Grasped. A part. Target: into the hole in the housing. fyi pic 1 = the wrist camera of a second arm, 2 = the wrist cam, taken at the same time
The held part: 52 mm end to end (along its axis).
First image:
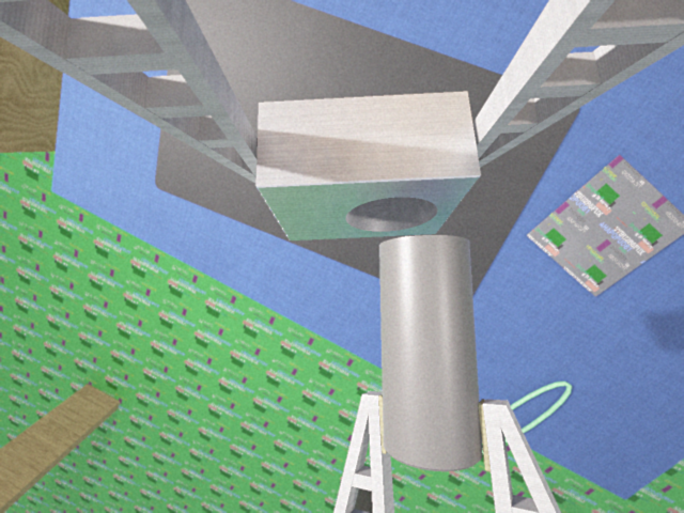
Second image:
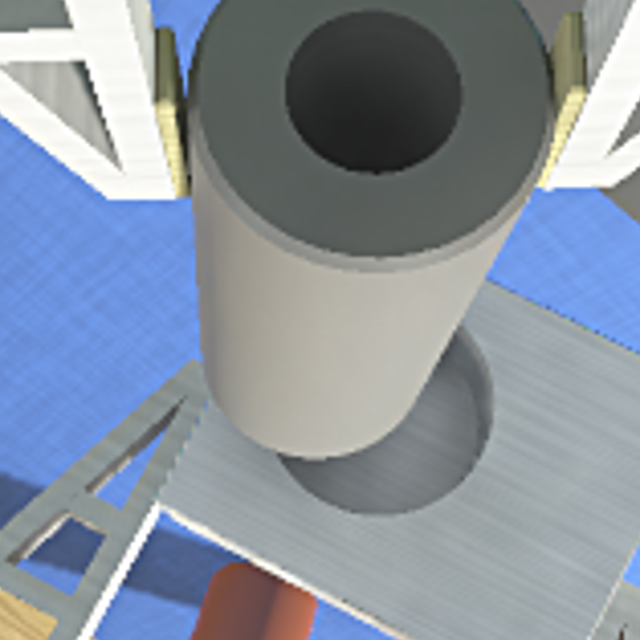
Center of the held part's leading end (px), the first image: [422, 244]
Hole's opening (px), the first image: [390, 216]
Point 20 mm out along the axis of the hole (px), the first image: [396, 287]
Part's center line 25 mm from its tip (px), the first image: [426, 337]
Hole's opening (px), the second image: [378, 402]
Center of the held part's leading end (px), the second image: [314, 347]
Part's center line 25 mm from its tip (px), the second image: [335, 255]
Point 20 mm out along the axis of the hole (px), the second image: [387, 360]
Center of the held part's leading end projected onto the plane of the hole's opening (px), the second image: [315, 365]
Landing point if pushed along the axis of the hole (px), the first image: [419, 215]

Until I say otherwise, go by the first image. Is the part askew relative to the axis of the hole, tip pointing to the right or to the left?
Right

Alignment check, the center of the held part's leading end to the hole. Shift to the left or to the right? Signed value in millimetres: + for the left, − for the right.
8.0

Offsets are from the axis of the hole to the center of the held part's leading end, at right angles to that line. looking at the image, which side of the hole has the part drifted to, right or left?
right

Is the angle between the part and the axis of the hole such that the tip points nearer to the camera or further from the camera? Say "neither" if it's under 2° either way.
Nearer

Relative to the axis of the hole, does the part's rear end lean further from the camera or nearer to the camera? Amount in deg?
5° further

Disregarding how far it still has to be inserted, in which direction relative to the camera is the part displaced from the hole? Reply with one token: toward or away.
away

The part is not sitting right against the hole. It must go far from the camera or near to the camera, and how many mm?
Near to the camera, by 2.0 mm.
